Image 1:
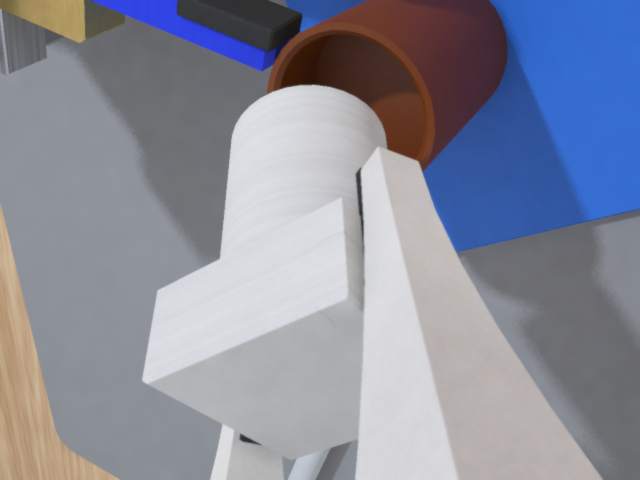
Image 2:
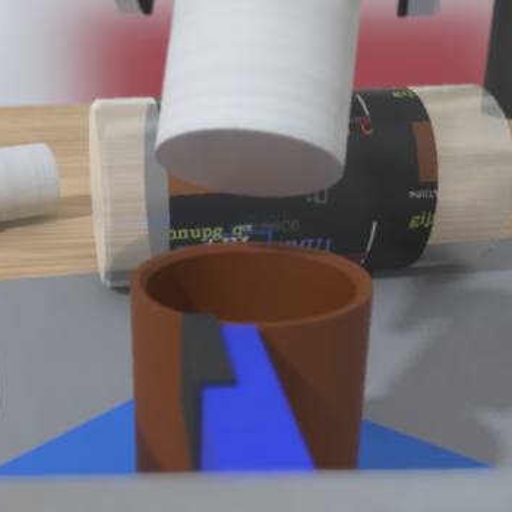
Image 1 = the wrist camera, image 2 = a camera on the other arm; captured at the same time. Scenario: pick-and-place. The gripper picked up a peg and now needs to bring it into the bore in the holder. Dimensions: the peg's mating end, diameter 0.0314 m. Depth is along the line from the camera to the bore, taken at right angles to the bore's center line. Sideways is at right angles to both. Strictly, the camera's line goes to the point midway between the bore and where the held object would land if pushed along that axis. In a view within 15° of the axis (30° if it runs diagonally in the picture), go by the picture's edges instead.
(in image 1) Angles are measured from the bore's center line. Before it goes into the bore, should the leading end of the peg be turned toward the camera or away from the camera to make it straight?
toward

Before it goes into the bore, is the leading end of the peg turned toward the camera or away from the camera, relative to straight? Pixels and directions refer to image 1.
away

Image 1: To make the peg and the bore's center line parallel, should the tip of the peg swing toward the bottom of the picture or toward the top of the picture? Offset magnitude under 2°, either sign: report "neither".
Down

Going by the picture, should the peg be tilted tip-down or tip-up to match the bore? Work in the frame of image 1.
tip-down

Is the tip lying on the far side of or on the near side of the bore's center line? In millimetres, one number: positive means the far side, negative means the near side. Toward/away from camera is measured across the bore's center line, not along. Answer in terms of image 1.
-1.3
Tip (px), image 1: [309, 149]
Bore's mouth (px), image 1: [345, 118]
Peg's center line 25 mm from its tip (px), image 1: [310, 242]
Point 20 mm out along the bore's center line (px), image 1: [302, 150]
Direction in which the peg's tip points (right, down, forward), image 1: [-0.02, -0.75, 0.66]
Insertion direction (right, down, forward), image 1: [0.47, -0.47, 0.74]
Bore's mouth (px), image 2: [250, 278]
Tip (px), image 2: [247, 165]
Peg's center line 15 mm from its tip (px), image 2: [257, 80]
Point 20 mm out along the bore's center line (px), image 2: [253, 165]
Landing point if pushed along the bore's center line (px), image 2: [245, 276]
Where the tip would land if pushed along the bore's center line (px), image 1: [351, 117]

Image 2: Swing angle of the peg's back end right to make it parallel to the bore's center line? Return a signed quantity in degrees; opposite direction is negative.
-5

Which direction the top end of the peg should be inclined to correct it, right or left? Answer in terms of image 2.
It should be inclined to the left.
